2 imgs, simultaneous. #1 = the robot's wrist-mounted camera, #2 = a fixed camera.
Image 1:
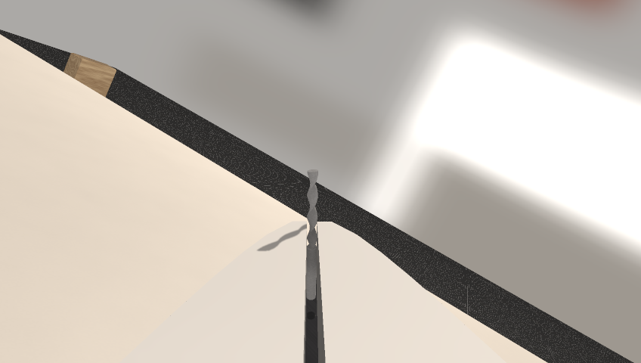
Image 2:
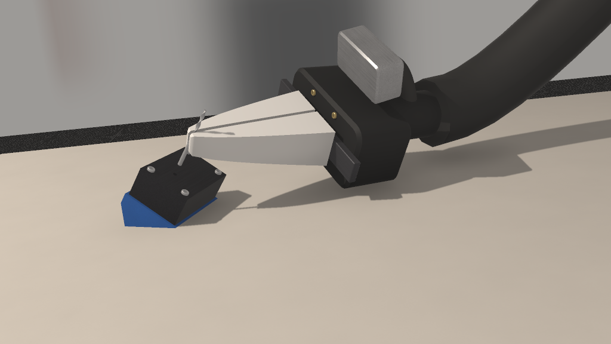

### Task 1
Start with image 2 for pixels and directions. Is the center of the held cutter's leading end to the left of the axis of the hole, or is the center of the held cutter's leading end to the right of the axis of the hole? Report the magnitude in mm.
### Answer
0 mm
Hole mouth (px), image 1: (310, 315)
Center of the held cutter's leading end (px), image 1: (311, 297)
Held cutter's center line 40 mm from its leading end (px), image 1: (312, 194)
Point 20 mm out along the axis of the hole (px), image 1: (311, 271)
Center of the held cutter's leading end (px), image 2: (179, 164)
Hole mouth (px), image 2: (175, 174)
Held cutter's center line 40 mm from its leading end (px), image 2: (200, 119)
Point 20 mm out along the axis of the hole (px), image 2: (185, 152)
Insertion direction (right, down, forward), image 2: [-0.46, 0.79, 0.40]
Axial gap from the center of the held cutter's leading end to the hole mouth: 9 mm
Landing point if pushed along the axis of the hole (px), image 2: (174, 174)
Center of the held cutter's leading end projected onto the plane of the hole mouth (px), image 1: (310, 315)
